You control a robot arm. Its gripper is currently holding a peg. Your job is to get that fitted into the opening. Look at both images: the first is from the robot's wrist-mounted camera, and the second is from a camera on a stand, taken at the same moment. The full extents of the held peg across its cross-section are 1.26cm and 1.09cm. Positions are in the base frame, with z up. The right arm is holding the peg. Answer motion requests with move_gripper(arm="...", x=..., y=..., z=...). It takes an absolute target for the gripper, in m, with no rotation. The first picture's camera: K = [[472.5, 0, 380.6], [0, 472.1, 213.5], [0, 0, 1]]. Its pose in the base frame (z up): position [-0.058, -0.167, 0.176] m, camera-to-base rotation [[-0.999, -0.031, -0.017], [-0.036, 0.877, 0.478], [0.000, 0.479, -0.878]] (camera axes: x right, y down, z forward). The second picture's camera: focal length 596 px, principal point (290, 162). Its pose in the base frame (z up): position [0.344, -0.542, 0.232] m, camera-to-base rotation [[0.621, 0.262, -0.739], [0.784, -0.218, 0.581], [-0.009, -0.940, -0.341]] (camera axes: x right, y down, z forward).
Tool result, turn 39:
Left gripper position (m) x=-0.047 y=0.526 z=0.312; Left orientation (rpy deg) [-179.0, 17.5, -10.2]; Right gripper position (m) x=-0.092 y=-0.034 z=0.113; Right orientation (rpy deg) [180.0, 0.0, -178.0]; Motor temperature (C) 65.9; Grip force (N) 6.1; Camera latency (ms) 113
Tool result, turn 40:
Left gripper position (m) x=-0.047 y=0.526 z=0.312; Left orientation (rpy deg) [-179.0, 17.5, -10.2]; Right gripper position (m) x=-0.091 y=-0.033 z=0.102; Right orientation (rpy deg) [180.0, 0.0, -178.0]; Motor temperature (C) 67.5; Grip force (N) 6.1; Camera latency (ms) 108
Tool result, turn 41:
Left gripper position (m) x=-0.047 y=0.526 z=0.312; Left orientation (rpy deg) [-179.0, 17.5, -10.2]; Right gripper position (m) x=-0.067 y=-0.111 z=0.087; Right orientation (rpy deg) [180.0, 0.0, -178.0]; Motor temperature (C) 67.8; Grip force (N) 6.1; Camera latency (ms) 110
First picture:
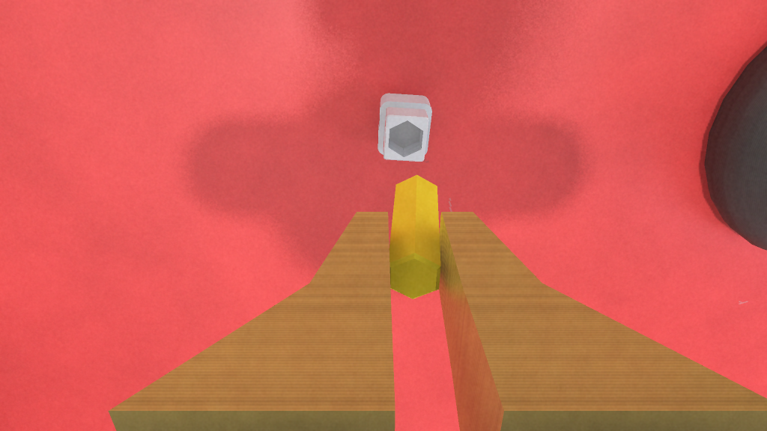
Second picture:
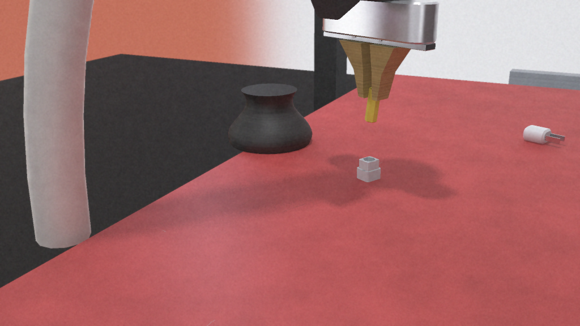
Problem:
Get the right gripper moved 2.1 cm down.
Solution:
move_gripper(arm="right", x=-0.067, y=-0.111, z=0.066)
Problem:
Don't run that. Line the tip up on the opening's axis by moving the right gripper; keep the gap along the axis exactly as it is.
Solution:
move_gripper(arm="right", x=-0.066, y=-0.112, z=0.087)
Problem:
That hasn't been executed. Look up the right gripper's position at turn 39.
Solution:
x=-0.092 y=-0.034 z=0.113
